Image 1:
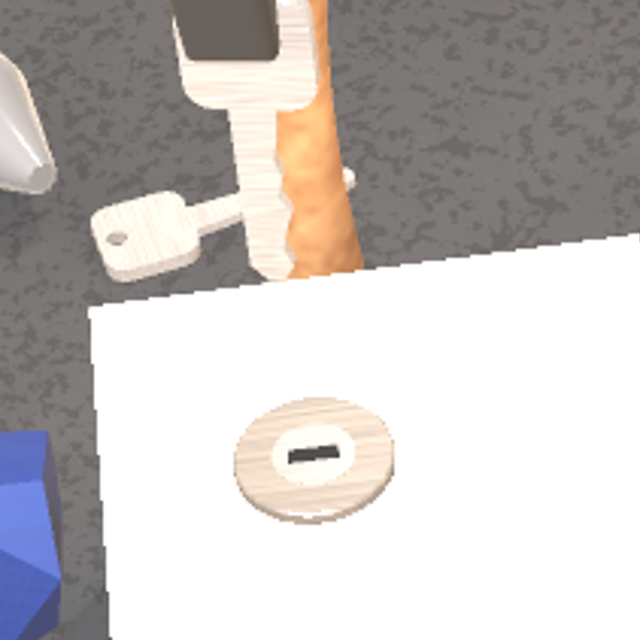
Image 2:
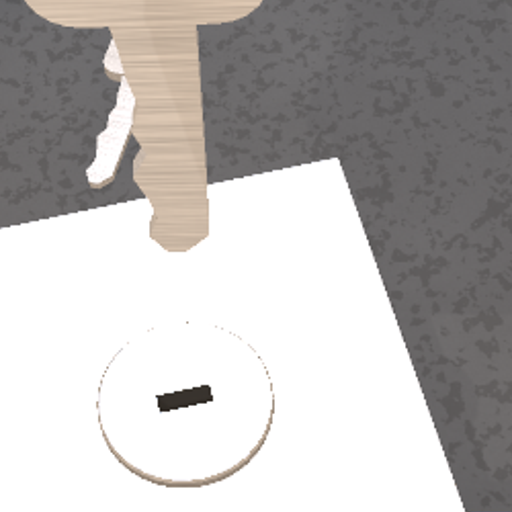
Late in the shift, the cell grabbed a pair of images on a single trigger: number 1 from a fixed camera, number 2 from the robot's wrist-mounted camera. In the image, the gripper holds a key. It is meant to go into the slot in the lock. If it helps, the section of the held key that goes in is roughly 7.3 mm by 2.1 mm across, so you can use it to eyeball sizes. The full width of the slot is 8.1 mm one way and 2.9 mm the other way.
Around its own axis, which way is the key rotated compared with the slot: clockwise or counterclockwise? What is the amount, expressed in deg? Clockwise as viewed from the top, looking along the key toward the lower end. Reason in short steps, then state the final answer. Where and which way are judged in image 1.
Across its lower end, its midline runs from [270, 275] to [285, 276]
Matched to the slot, that would run from [270, 276] to [285, 274]
So it's rolled about 13° clockwise
=> Clockwise, 13°
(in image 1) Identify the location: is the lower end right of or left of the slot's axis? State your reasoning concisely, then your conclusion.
Lower end at [278, 275], slot at [313, 453]
Gap along the axis ≈ 39.0 mm
Pushed straight in, it lands at [302, 457]
Its miss has a component of 11.0 px left
Scale that way ≈ 6.37 px/mm
Offset = 11.0 / 6.37 = 1.7 mm
=> Left
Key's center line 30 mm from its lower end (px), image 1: [256, 120]
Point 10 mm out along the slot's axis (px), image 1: [307, 409]
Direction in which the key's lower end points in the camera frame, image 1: [0.10, 0.62, 0.78]
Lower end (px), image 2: [177, 243]
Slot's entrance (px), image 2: [184, 398]
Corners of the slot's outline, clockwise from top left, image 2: [155, 395], [209, 383], [214, 401], [159, 413]
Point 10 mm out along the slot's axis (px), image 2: [180, 367]
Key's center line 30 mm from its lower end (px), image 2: [153, 41]
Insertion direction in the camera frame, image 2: [0.04, 0.44, 0.90]
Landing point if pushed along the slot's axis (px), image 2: [195, 393]
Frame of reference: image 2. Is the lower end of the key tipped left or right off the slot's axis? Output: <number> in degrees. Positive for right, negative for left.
0
